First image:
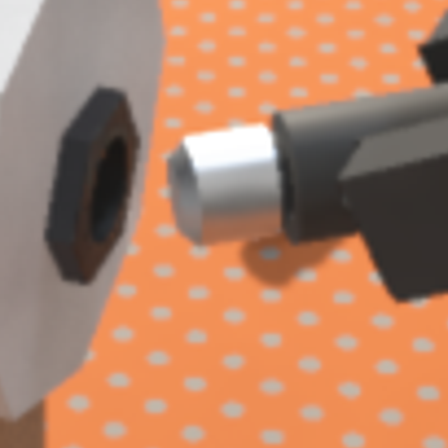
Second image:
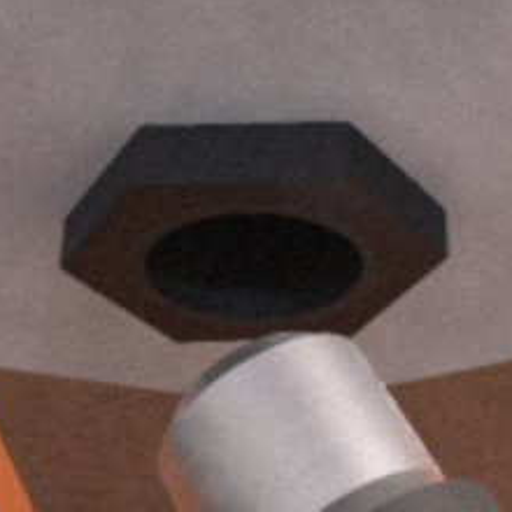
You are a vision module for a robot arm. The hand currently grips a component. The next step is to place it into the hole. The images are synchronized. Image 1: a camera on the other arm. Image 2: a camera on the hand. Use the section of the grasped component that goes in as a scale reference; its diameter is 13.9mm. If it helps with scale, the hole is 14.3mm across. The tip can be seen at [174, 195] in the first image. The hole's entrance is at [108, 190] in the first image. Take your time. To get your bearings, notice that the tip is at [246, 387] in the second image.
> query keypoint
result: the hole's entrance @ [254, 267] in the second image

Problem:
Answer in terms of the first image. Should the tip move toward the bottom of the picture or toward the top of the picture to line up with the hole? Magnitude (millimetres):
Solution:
Down, 1 mm
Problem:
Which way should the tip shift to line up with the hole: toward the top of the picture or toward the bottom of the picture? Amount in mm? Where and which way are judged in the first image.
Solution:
Down, 1 mm
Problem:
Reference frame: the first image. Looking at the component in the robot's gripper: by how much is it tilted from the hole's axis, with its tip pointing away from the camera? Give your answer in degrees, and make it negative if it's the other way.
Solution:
-22.8
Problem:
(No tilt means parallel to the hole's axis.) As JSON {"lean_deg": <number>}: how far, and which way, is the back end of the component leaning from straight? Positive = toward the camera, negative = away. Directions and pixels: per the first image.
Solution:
{"lean_deg": -22.8}
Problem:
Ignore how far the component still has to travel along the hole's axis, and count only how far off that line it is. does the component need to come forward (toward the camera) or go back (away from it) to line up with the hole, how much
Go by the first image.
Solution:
back, 1 mm
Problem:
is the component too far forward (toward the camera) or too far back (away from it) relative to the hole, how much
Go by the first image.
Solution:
too far forward, 1 mm
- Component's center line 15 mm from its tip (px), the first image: [292, 177]
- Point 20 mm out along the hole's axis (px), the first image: [260, 220]
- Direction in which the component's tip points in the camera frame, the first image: [-0.99, 0.15, 0.01]
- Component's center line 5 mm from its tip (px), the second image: [285, 453]
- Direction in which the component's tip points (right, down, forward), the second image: [-0.53, -0.61, 0.59]
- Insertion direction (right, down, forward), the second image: [-0.04, -0.77, 0.64]
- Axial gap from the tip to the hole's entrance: 9 mm
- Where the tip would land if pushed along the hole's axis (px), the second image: [250, 258]
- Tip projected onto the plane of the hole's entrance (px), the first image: [108, 182]
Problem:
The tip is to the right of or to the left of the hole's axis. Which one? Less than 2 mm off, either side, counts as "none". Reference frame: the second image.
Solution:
none
